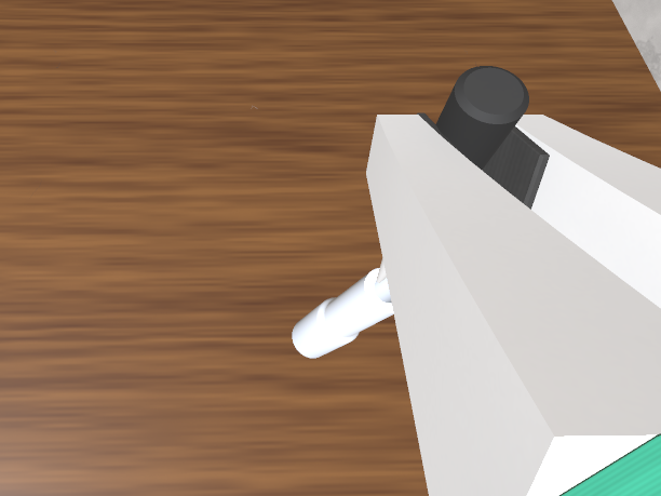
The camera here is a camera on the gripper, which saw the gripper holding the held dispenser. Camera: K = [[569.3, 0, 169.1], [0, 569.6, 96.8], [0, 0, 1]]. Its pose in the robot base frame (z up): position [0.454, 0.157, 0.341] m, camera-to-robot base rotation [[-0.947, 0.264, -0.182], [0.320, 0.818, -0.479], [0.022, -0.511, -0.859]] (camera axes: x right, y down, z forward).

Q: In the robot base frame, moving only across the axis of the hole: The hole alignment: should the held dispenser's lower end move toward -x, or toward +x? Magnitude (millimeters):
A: -x, 7.2 mm

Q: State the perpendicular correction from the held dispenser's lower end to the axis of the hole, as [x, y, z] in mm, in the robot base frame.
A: [-7.2, 2.3, 0.0]

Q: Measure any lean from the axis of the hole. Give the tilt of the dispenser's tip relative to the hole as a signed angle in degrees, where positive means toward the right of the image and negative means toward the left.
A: +12°

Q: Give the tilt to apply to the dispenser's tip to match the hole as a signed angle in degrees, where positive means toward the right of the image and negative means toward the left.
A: -12°

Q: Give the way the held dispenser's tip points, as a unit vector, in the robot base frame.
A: [-0.19, 0.05, -0.98]

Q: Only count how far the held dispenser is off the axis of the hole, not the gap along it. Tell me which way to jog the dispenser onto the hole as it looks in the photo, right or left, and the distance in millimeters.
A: Right, 7.6 millimeters

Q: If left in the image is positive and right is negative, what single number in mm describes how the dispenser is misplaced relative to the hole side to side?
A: +7.6 mm

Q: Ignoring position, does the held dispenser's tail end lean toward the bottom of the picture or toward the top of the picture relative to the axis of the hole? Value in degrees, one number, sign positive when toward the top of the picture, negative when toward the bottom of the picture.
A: -1

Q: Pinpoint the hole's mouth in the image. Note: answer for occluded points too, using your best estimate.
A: [387, 289]

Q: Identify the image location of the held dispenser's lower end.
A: [378, 280]

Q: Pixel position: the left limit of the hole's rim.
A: [374, 289]

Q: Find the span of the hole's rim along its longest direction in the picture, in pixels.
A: 29 px

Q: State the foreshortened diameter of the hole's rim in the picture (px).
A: 23 px

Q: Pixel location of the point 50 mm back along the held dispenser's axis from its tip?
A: [405, 236]

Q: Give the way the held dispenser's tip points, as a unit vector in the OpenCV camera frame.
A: [0.18, 0.49, 0.85]

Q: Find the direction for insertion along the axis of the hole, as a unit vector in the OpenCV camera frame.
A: [-0.02, 0.51, 0.86]

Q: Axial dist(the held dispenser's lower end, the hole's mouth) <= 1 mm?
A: No

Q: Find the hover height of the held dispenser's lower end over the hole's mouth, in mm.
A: 13.8 mm

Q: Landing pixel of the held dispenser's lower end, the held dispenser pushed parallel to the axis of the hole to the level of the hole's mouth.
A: [365, 289]

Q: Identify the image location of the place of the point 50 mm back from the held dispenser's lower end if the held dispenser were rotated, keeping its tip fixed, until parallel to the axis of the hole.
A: [446, 233]

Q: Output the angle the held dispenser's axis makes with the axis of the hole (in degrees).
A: 12°
